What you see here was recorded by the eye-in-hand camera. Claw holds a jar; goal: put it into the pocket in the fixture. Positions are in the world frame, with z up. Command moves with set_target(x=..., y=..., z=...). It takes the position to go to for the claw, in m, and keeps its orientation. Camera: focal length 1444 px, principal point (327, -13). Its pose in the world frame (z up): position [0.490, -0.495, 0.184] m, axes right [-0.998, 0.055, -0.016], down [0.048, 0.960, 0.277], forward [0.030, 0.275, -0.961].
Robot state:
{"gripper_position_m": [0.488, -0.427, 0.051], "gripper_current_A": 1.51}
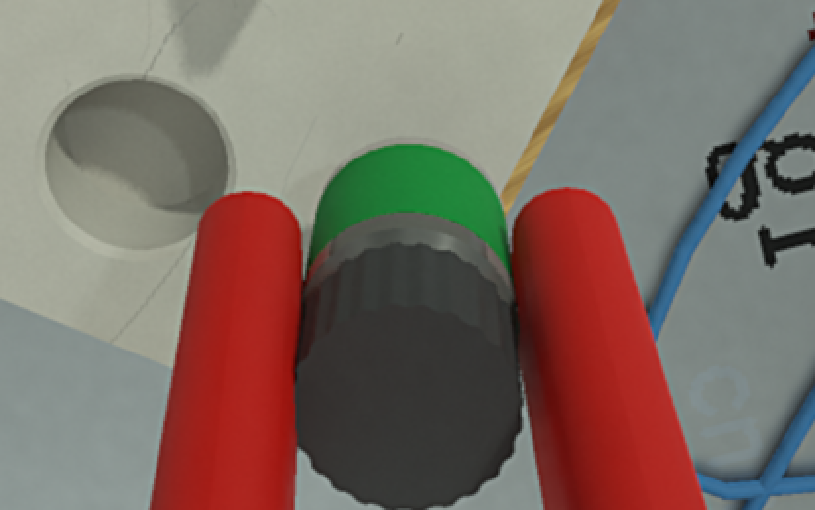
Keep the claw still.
set_target(x=0.488, y=-0.427, z=0.051)
